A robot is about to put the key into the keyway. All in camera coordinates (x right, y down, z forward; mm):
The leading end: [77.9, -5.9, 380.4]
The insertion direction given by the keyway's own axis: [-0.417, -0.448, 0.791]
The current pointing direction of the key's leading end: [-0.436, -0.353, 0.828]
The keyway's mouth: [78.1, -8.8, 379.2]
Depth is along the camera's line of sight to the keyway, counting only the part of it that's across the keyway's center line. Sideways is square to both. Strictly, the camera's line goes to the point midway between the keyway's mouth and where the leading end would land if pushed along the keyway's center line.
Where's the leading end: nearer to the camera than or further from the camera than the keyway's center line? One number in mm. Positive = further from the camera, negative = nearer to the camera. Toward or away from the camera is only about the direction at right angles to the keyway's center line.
1.7
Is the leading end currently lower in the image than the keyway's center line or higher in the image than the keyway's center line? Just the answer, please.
Lower
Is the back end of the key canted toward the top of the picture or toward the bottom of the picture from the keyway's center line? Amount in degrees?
5 degrees up
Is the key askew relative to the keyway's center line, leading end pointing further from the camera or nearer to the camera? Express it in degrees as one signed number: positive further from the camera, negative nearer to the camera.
3
